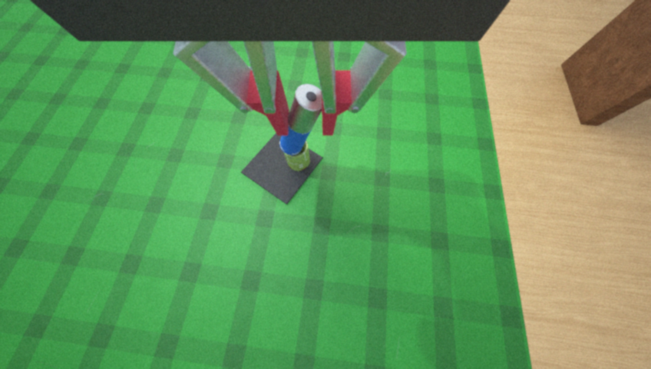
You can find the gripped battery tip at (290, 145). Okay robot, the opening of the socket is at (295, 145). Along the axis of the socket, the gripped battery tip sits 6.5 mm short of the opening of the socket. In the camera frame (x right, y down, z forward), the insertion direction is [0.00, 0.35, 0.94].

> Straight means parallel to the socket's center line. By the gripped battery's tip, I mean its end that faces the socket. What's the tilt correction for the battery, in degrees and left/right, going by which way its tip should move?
18° right

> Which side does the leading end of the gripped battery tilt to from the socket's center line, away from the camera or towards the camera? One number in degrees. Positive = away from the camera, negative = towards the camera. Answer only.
8

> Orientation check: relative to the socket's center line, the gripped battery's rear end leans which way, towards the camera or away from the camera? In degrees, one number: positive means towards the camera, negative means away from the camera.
8

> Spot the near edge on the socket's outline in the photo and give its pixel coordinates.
(297, 155)

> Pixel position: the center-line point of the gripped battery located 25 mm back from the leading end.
(296, 131)

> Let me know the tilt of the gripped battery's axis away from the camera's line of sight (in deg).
30

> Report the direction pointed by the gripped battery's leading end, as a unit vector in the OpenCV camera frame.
[-0.33, 0.30, 0.89]

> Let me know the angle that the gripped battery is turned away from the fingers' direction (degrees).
20

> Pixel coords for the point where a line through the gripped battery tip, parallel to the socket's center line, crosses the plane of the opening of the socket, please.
(291, 148)
